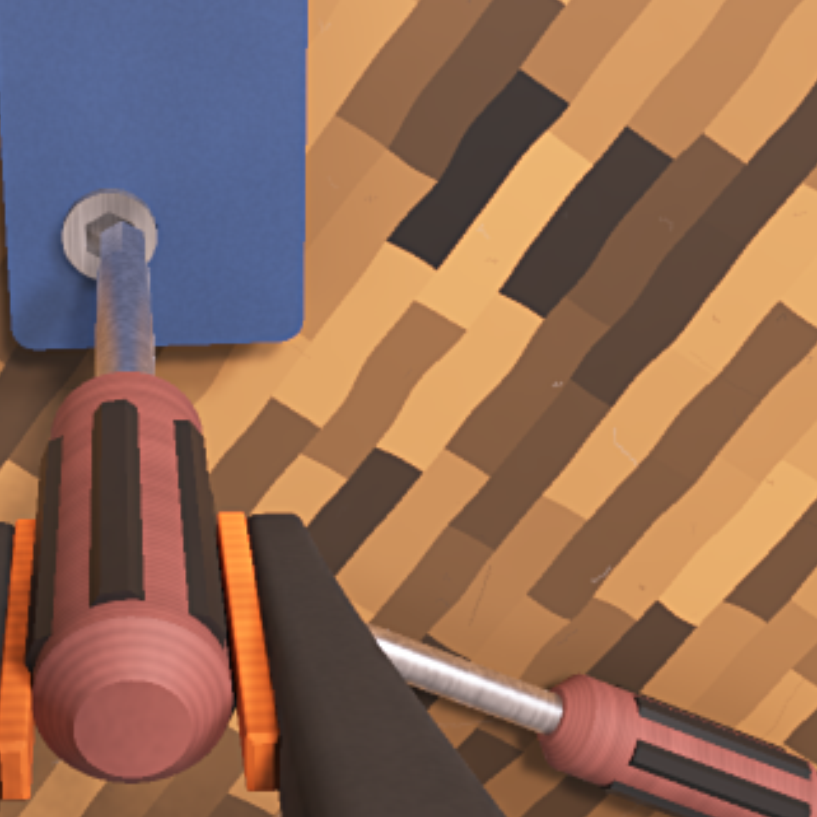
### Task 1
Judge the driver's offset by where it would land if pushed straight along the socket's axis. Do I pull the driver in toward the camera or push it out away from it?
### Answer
Push it out away from the camera, 1.7 mm.
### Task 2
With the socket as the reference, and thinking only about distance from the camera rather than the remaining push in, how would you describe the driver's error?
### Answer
Closer to the camera than the target
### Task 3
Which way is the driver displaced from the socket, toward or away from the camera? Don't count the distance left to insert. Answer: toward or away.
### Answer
toward
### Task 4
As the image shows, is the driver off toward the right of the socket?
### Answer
Yes
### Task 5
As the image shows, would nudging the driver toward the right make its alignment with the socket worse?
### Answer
Yes
